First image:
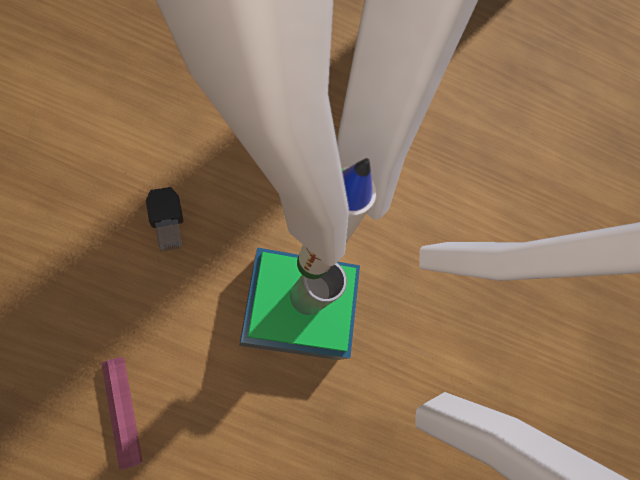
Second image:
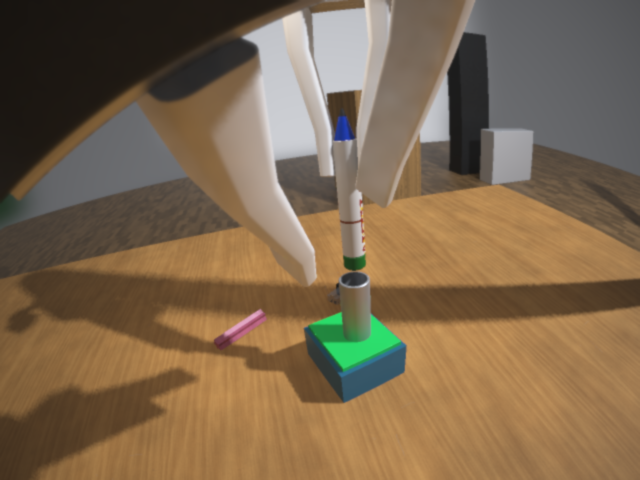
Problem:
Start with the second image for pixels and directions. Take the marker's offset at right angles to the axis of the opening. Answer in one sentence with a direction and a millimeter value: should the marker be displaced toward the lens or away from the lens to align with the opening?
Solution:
It should be displaced 8.4 mm toward the lens.
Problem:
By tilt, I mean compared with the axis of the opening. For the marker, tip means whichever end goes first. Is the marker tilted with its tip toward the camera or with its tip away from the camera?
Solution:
It's tilted 3° with its tip toward the camera.
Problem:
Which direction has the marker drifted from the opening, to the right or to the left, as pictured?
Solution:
It has drifted to the right.
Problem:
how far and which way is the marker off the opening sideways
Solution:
1.0 mm right
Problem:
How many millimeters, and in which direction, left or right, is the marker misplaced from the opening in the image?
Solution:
1.0 mm, right
